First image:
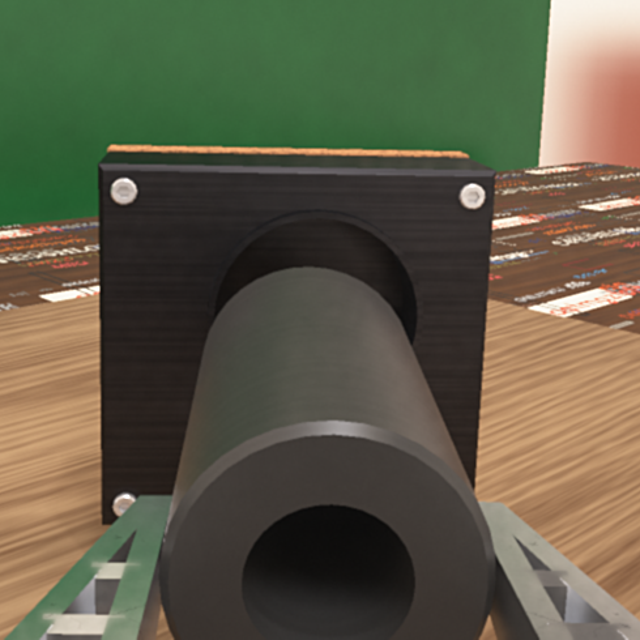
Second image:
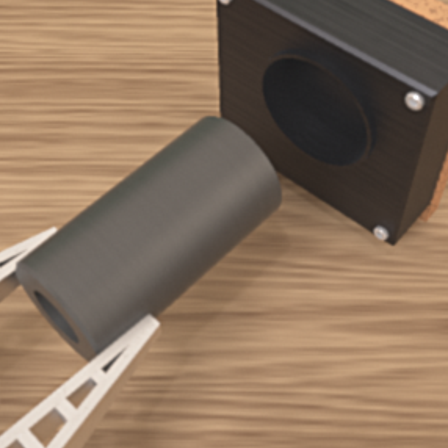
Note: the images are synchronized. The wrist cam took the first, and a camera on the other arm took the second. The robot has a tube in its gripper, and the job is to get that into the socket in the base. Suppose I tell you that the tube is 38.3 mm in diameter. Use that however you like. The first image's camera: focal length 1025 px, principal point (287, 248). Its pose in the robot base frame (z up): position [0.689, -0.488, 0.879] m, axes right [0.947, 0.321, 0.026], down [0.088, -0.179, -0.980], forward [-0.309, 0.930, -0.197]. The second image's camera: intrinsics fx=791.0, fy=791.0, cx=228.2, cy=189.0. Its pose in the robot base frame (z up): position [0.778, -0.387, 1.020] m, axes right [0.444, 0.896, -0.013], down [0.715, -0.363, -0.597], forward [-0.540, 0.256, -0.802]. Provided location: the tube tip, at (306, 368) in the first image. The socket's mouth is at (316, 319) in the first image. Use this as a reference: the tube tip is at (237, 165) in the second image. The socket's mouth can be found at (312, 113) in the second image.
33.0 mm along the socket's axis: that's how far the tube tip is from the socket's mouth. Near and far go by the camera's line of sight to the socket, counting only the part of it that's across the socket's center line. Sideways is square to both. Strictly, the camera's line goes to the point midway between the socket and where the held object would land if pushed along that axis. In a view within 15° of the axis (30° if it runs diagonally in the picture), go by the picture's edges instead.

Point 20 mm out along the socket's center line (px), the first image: (327, 346)
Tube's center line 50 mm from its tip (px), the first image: (318, 489)
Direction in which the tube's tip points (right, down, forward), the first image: [-0.01, -0.21, 0.98]
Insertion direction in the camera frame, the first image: [-0.08, -0.20, 0.98]
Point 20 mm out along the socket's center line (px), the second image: (275, 148)
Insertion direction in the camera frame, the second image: [0.65, -0.61, 0.45]
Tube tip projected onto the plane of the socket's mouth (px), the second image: (300, 107)
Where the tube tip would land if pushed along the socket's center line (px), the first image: (292, 320)
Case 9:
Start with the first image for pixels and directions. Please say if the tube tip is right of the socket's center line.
No
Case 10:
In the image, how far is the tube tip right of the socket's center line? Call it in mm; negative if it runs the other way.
-5.0
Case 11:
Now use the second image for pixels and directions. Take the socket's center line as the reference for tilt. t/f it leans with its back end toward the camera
false
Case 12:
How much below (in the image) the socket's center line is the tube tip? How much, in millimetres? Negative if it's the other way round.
-4.5
